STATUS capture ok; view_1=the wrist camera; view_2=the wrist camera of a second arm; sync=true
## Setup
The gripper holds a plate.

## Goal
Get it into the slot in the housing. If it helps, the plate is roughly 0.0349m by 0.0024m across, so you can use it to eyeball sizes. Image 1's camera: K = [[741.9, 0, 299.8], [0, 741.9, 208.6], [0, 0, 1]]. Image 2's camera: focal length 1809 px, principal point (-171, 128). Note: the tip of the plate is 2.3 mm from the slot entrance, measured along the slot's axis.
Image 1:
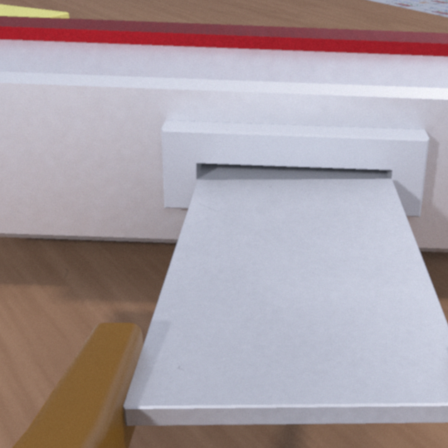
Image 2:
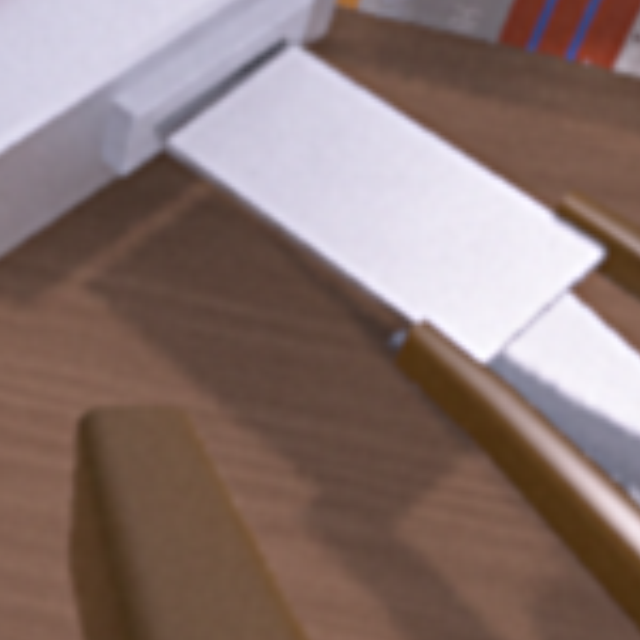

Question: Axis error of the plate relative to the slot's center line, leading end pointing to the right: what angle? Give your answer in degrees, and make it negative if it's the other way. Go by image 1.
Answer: -1
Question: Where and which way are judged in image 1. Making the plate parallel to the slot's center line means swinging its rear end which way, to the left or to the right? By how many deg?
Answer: Left, 1 deg
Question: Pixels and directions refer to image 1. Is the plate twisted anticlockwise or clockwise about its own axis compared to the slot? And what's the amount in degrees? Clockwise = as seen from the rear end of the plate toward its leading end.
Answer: Anticlockwise, 2 deg
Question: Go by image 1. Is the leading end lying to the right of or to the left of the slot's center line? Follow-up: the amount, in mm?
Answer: Right, 0.2 mm
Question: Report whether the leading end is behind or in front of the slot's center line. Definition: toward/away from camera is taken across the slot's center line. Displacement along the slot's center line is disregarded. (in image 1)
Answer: Behind
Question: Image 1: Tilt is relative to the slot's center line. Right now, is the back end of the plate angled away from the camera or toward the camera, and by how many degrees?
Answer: Toward the camera, 2 degrees
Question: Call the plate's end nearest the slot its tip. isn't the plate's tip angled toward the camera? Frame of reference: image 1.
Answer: no
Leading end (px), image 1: (295, 185)
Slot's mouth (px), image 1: (294, 174)
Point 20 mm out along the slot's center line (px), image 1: (293, 220)
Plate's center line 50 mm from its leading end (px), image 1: (298, 331)
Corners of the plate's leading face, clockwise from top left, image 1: (198, 179), (391, 178), (391, 190), (198, 191)
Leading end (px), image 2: (230, 95)
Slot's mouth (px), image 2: (221, 84)
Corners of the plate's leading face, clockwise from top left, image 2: (166, 139), (293, 44), (291, 53), (164, 148)
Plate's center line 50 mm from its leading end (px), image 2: (462, 255)
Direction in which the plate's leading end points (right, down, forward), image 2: [-0.66, -0.54, 0.53]
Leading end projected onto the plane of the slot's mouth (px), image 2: (221, 88)
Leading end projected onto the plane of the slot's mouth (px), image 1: (295, 180)
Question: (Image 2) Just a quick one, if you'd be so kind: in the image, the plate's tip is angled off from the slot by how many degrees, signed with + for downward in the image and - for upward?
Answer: +2°
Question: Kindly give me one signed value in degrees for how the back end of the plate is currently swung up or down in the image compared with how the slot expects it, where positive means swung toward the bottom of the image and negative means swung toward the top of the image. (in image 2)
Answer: -2°
